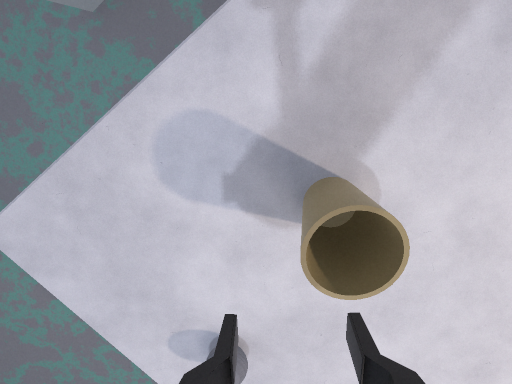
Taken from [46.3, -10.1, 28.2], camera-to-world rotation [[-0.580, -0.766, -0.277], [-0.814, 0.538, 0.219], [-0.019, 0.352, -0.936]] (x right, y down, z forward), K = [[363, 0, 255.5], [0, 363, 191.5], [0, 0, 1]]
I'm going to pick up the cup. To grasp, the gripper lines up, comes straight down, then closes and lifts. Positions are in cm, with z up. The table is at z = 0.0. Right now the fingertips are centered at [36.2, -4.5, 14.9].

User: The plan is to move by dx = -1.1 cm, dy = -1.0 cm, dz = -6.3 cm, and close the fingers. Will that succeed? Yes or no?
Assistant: No
